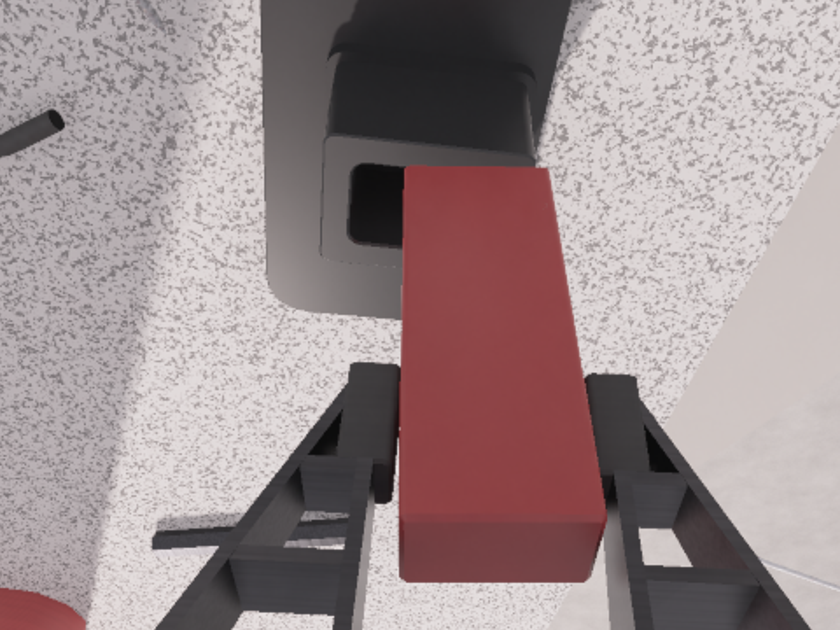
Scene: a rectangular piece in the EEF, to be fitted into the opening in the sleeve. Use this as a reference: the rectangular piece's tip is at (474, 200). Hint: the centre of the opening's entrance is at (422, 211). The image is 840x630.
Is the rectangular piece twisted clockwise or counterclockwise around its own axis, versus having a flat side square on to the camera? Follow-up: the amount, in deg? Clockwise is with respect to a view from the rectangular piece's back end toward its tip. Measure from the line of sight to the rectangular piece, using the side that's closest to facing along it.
Clockwise, 6 deg
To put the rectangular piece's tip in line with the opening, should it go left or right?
Left
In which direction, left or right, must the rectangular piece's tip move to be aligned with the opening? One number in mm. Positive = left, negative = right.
+10.0
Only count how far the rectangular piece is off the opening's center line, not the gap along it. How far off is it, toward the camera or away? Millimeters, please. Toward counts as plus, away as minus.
+10.9 mm
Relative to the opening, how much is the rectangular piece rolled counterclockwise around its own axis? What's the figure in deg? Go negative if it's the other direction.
+6
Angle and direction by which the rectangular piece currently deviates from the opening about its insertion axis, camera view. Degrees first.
6° counterclockwise
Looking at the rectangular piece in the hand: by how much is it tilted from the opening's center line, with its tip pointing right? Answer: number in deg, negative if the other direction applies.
-1
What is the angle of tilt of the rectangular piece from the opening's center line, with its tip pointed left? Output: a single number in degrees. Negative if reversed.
+1
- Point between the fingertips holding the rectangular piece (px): (491, 389)
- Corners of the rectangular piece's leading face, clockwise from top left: (408, 166), (545, 168), (536, 232), (408, 231)
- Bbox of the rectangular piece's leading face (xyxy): [408, 166, 545, 232]
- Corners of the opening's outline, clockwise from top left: (352, 163), (502, 179), (487, 256), (348, 242)
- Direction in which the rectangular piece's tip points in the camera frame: [-0.01, -0.75, 0.66]
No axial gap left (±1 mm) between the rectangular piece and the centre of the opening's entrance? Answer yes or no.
No
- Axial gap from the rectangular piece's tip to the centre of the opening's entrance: 11.7 mm
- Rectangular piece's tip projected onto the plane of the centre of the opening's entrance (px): (473, 165)
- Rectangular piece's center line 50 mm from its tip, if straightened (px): (481, 400)
